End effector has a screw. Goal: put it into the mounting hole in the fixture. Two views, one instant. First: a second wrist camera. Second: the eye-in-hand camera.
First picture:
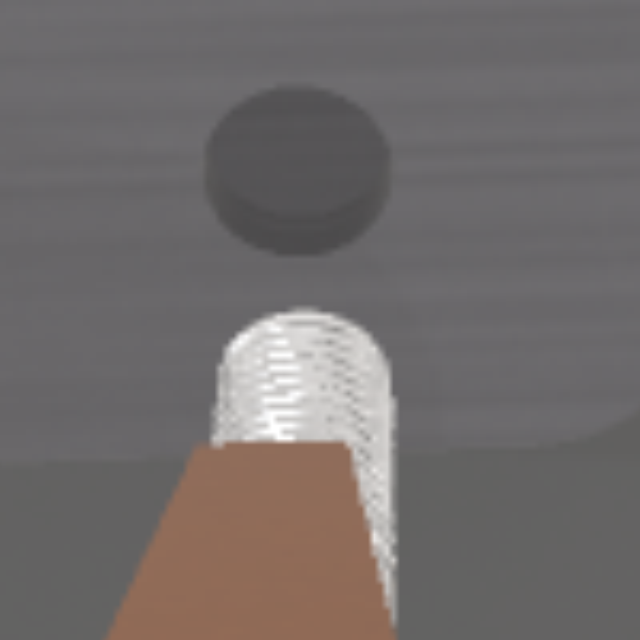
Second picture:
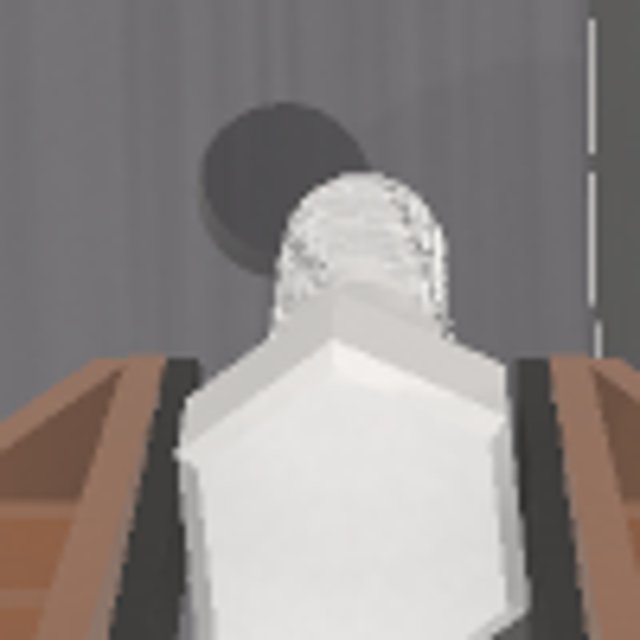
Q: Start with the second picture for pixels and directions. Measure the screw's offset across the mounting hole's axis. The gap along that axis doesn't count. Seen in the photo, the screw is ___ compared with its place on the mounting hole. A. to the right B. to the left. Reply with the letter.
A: A
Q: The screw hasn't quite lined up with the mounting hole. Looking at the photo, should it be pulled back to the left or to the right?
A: It should be pulled back to the left.
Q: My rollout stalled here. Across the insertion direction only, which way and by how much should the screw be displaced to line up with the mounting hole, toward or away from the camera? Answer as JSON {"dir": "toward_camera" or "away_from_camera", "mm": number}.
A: {"dir": "away_from_camera", "mm": 0.8}
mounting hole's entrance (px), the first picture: x=297, y=172
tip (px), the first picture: x=304, y=383
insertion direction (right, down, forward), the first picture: [-0.01, -0.47, 0.88]
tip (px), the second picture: x=362, y=253
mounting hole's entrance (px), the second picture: x=284, y=191
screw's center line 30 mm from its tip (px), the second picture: x=355, y=474
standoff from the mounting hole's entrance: 12.8 mm
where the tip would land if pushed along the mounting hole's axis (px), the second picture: x=365, y=181
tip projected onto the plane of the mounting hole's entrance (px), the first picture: x=309, y=249
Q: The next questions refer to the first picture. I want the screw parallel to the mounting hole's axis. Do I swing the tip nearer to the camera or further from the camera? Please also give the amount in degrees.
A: 0°
